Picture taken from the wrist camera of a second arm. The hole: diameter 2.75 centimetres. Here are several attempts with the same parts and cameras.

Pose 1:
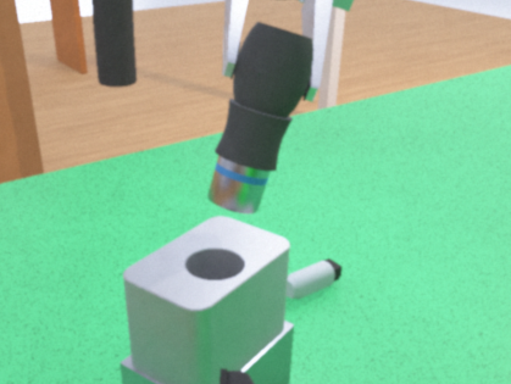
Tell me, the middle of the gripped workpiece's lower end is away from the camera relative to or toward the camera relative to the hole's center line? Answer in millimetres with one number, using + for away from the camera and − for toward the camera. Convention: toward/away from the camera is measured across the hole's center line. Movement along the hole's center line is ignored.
+32.9
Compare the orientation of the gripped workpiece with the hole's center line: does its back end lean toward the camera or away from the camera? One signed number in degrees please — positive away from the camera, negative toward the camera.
+11
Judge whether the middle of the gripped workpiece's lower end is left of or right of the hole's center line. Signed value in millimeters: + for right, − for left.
+8.2
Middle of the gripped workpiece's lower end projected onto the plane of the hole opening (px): (232, 228)
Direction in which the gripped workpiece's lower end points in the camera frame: [-0.28, 0.90, 0.34]

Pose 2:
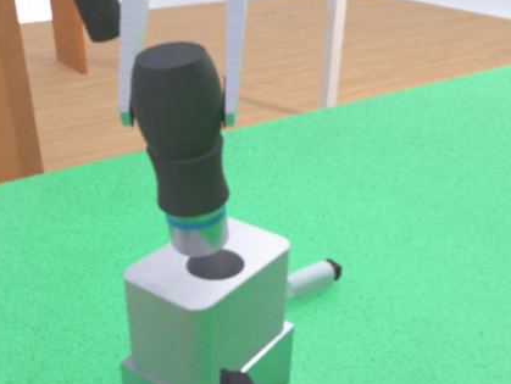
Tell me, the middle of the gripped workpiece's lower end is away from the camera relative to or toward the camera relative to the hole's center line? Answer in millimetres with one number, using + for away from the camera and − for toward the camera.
-1.5
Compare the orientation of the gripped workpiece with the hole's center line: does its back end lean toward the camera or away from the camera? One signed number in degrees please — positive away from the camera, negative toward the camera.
-7
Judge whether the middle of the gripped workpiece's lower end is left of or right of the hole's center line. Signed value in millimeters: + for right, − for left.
-6.6
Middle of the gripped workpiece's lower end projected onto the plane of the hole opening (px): (200, 265)
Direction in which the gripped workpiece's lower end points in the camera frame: [0.10, 0.78, 0.62]

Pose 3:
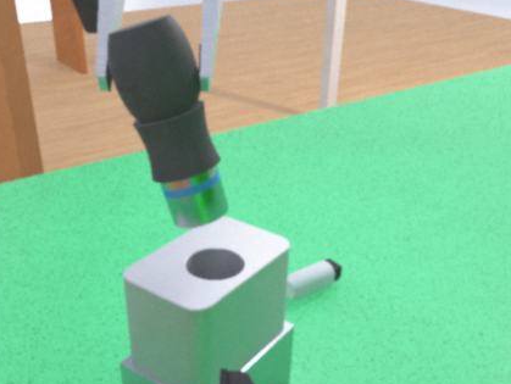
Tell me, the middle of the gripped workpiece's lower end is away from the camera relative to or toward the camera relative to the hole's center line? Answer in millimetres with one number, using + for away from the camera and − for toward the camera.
+5.9
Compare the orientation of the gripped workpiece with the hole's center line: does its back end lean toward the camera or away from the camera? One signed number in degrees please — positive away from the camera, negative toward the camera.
+7
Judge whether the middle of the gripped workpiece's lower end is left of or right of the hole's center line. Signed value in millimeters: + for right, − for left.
-5.8
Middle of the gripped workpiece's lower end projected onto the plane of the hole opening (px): (202, 256)
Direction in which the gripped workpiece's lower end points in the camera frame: [0.27, 0.87, 0.41]

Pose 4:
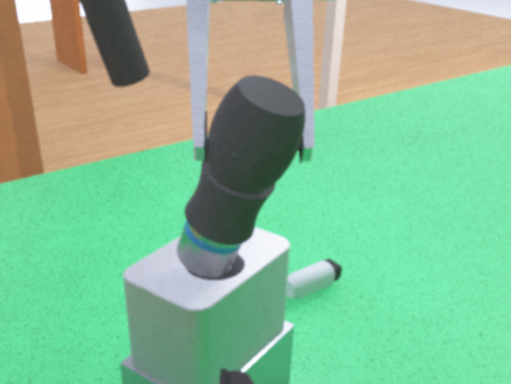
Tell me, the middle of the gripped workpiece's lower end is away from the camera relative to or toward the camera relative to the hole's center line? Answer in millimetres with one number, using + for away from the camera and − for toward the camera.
-4.3
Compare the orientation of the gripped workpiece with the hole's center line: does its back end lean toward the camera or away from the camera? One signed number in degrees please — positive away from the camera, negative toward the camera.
-12
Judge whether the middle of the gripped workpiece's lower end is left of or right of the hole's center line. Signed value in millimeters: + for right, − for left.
-5.0
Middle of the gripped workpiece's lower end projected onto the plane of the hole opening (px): (204, 268)
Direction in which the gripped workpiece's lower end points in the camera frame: [-0.32, 0.70, 0.64]

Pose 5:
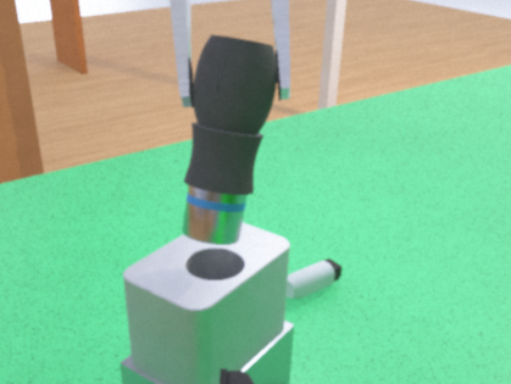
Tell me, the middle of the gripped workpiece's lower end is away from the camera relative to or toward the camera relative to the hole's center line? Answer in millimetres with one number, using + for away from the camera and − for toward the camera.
+0.2
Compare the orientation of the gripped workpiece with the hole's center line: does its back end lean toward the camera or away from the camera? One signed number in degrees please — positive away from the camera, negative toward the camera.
+15
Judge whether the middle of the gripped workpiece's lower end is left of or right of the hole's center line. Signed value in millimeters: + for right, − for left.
-1.9
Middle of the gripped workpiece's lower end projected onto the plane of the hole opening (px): (210, 263)
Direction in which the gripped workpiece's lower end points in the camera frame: [-0.16, 0.95, 0.28]

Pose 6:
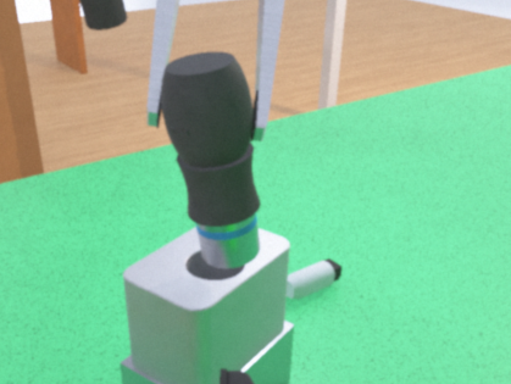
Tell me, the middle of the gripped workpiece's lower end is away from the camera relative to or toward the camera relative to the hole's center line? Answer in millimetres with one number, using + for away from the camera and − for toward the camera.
-7.1
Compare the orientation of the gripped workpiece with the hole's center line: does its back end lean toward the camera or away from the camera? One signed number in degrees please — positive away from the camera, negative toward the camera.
-2
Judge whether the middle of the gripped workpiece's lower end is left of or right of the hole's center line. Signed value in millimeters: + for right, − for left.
+7.5
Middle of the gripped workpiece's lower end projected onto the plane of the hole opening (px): (231, 271)
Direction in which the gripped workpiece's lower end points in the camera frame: [0.14, 0.82, 0.55]

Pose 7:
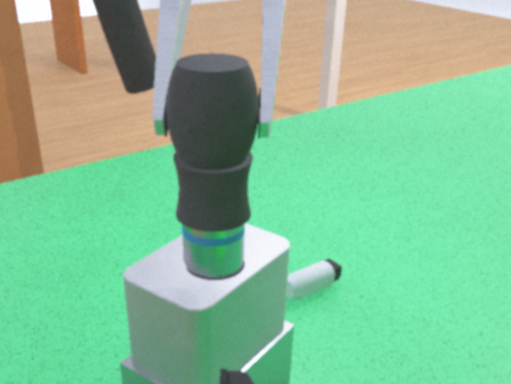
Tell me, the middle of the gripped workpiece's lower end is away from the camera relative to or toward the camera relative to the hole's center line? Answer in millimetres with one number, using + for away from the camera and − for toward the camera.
-15.0
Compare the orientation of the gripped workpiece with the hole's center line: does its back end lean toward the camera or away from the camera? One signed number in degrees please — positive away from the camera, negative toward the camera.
0
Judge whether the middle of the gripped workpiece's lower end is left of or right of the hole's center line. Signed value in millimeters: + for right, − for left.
-0.6
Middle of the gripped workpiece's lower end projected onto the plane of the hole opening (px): (213, 281)
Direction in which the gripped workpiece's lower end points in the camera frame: [-0.01, 0.85, 0.52]
